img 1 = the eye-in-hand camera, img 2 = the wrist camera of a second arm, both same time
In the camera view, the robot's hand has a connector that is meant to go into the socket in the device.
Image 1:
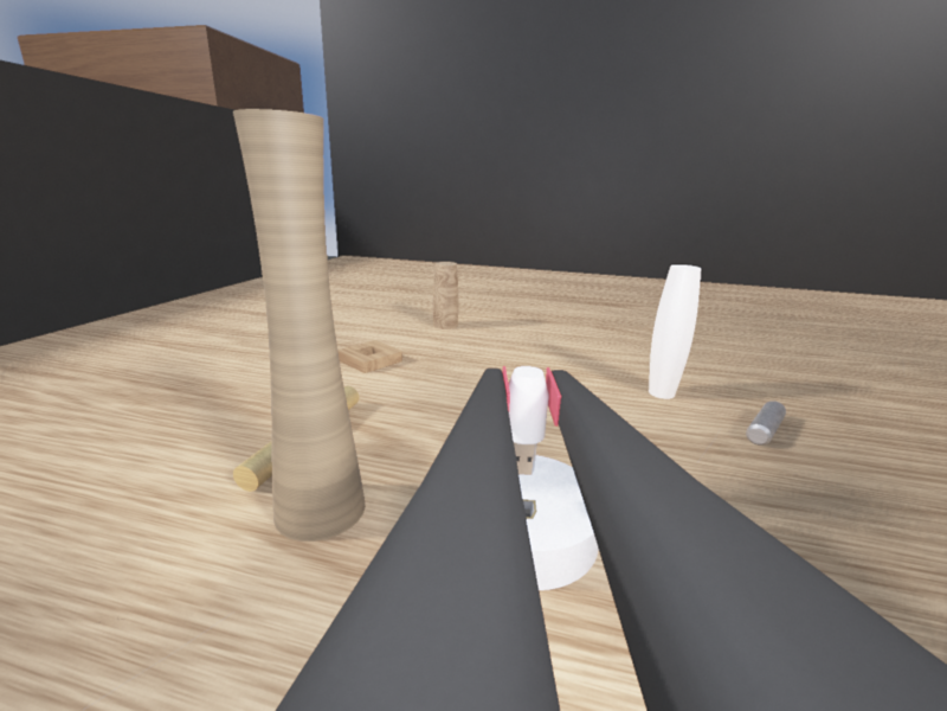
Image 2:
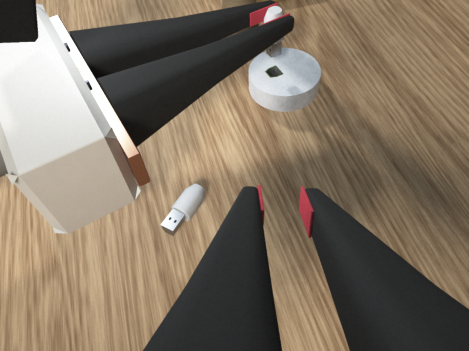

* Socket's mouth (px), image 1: [520, 508]
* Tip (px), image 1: [521, 468]
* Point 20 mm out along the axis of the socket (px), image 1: [524, 454]
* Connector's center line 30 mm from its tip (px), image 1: [528, 378]
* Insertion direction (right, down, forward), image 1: [-0.03, 0.94, 0.35]
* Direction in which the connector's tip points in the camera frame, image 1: [-0.03, 0.94, 0.35]
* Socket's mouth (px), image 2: [273, 72]
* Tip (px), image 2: [273, 53]
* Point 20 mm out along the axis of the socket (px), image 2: [274, 48]
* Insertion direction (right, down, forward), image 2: [0.05, 0.57, 0.82]
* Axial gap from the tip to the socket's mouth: 15.2 mm
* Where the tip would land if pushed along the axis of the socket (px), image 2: [272, 71]
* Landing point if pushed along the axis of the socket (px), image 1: [517, 509]
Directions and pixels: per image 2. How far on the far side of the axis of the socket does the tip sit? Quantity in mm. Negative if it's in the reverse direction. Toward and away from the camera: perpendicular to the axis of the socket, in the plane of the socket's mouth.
0.5
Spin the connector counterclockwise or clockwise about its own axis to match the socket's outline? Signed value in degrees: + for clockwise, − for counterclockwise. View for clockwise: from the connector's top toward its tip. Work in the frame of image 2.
3
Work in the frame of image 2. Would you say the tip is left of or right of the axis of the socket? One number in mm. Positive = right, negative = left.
-0.7
